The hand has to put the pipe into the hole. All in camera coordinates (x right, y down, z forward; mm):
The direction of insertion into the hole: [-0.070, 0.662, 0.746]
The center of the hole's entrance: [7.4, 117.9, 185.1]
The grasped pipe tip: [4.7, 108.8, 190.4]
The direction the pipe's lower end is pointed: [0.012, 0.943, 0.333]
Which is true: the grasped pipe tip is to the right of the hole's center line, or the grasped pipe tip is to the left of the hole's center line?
Left
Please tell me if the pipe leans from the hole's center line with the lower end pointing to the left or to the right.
Right
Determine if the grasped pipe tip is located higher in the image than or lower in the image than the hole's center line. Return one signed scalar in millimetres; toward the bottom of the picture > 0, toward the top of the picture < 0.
-10
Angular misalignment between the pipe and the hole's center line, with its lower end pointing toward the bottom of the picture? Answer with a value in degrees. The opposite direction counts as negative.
29
